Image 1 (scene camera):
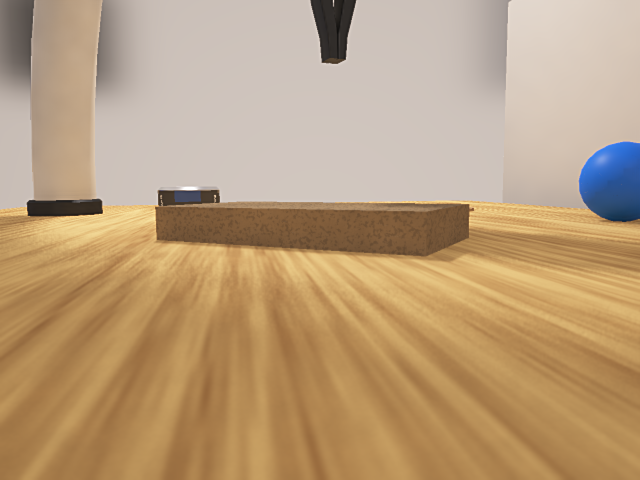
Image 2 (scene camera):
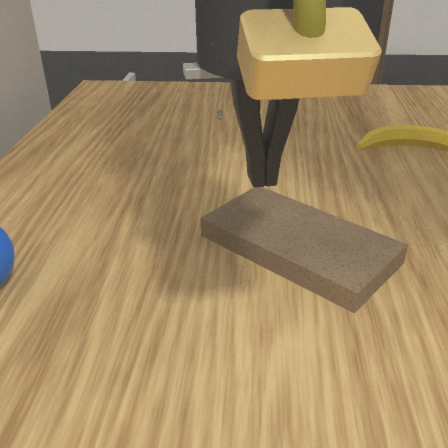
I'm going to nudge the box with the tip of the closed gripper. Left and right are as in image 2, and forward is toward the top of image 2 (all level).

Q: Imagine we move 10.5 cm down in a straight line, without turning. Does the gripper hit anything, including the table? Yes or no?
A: No
